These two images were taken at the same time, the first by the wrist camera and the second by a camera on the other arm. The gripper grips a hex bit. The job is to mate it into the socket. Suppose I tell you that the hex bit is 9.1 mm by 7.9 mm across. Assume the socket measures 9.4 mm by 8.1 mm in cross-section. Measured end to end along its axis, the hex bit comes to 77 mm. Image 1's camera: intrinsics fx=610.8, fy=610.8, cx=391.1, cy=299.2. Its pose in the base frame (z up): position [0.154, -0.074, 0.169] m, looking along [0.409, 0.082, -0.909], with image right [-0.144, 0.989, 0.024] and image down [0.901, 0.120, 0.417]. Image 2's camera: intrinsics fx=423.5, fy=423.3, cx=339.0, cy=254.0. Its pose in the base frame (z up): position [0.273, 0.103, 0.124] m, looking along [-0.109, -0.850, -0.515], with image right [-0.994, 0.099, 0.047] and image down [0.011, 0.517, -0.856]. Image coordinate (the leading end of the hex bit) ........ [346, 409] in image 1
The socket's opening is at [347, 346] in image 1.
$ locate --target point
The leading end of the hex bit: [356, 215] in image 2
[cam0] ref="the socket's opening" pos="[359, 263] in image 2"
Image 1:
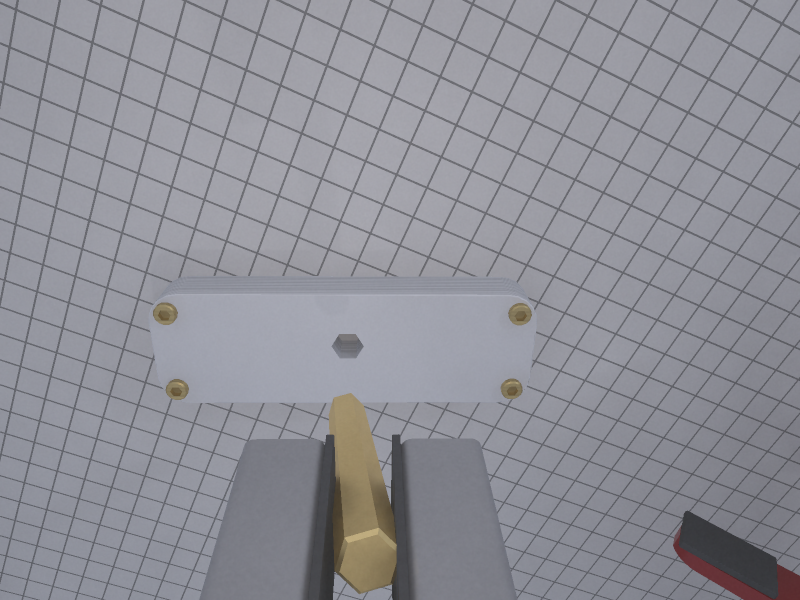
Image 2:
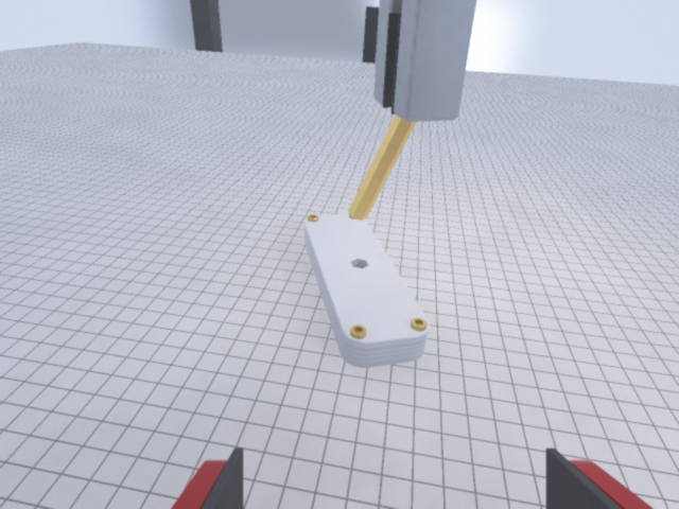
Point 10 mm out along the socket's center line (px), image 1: [346, 364]
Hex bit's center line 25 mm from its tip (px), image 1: [350, 439]
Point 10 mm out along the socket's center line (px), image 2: [361, 245]
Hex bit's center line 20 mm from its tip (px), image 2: [376, 177]
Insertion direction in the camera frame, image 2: [-0.05, 0.86, 0.52]
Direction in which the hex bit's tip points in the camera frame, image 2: [-0.40, 0.78, 0.48]
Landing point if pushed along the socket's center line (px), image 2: [353, 264]
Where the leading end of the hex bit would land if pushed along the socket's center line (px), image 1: [350, 357]
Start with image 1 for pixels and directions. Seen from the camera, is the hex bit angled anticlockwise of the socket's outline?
Yes
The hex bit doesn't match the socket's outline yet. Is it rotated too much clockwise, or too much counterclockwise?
It's rotated too much counterclockwise.
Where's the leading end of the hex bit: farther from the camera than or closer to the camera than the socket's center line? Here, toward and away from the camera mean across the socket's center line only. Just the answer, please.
Farther
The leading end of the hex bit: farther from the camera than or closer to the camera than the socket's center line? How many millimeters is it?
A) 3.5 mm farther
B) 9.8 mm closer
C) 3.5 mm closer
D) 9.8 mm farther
A
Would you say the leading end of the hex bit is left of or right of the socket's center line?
Right
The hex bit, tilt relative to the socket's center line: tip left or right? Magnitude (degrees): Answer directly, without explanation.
3.2 degrees left
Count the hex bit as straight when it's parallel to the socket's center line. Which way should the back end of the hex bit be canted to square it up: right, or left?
It should be canted left.
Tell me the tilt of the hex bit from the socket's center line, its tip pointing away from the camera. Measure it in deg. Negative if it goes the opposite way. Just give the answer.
20.6
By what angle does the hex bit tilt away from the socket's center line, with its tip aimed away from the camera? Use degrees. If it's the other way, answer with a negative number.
20.6
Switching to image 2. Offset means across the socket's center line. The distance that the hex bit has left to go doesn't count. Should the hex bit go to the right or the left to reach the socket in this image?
The right
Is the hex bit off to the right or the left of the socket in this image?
The left
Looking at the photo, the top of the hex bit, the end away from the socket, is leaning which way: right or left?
right
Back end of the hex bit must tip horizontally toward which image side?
Left
